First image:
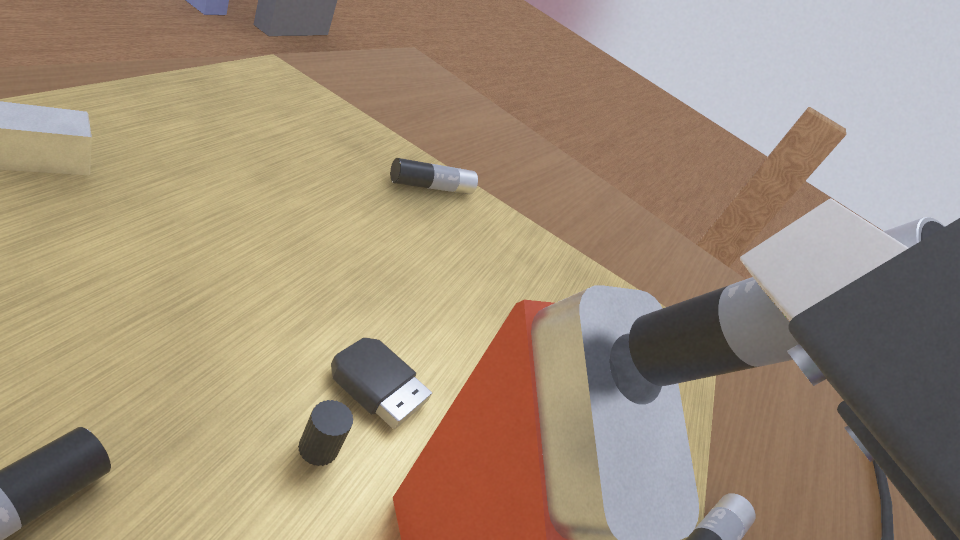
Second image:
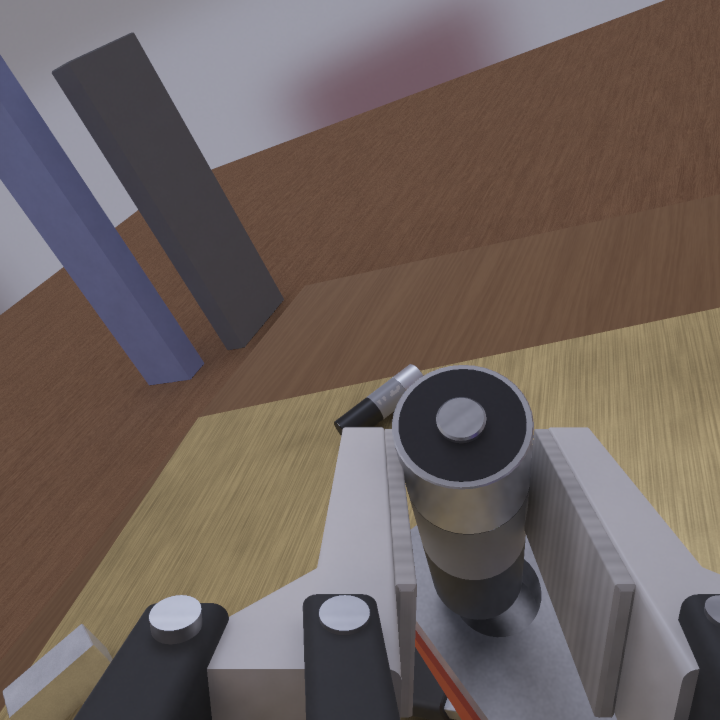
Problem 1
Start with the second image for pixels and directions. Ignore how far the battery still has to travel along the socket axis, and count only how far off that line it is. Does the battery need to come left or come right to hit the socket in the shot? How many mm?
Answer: Right, 3.7 mm
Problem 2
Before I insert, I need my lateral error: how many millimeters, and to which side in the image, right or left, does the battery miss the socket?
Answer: 3.7 mm, left
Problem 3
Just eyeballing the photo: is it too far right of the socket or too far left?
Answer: It's too far left.
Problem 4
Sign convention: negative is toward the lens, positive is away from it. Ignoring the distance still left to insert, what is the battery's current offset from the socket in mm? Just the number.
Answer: 0.8
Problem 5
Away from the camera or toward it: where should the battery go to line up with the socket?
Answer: Toward it
